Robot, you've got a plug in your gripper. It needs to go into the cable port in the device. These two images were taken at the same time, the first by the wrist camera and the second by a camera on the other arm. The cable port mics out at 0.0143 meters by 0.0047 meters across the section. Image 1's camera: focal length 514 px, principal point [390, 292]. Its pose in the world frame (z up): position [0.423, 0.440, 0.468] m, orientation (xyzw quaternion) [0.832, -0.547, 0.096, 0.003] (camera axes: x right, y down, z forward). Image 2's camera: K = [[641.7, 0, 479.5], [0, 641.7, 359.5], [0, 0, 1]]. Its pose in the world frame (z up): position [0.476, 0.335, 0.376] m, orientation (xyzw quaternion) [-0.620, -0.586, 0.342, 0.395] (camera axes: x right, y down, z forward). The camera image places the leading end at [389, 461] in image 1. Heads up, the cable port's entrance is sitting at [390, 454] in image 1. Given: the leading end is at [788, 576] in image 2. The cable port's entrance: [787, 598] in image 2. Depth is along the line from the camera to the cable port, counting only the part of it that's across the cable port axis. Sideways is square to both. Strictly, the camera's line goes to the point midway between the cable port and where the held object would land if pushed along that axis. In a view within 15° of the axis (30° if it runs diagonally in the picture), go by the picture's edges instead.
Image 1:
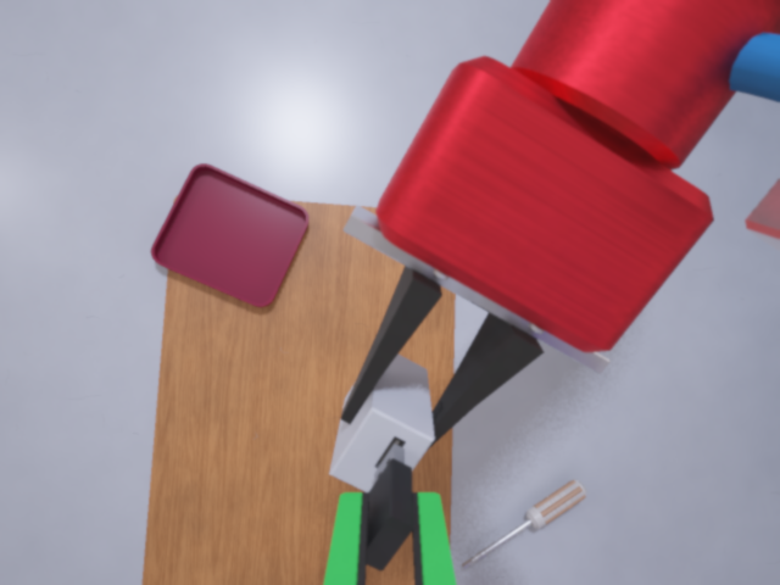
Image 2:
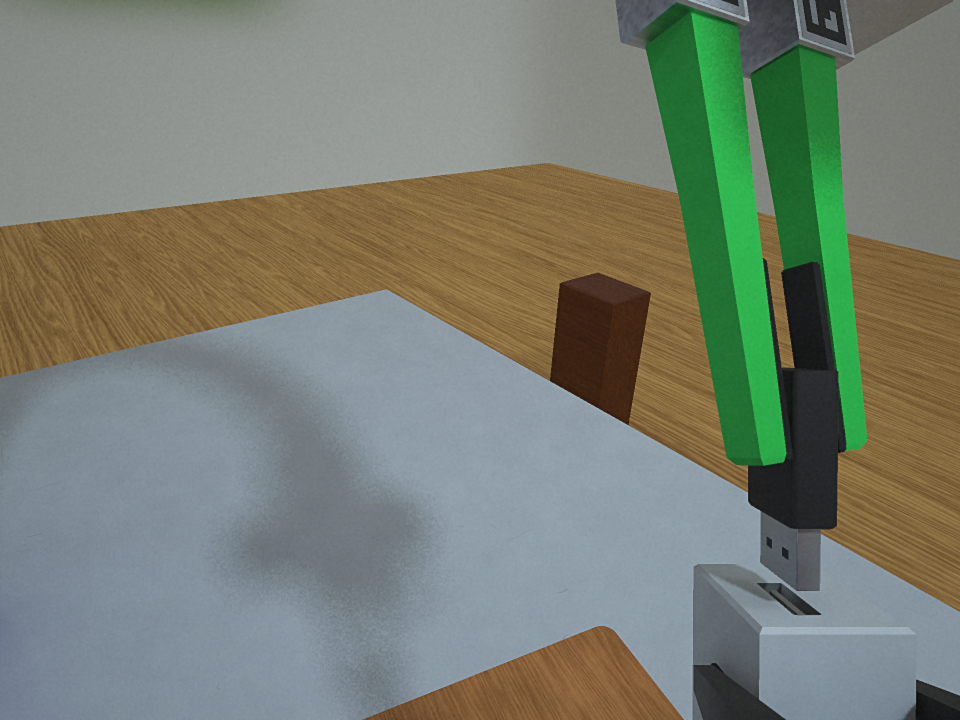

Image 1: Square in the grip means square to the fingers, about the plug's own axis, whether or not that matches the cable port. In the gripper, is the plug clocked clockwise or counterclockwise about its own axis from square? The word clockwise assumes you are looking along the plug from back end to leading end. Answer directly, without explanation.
clockwise
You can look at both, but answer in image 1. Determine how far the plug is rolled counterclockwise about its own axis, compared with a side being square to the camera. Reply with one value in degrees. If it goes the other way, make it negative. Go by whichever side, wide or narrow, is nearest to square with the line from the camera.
-27.8
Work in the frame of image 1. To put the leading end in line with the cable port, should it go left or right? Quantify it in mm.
right, 0.1 mm
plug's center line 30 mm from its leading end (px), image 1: [386, 527]
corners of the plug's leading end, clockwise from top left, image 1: [394, 443], [404, 448], [384, 478], [374, 473]
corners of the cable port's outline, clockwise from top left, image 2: [756, 582], [781, 582], [822, 615], [794, 615]
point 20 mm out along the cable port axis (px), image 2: [788, 483]
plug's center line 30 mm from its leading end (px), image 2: [790, 403]
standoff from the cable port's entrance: 3.7 mm
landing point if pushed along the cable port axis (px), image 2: [788, 597]
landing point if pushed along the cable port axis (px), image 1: [389, 454]
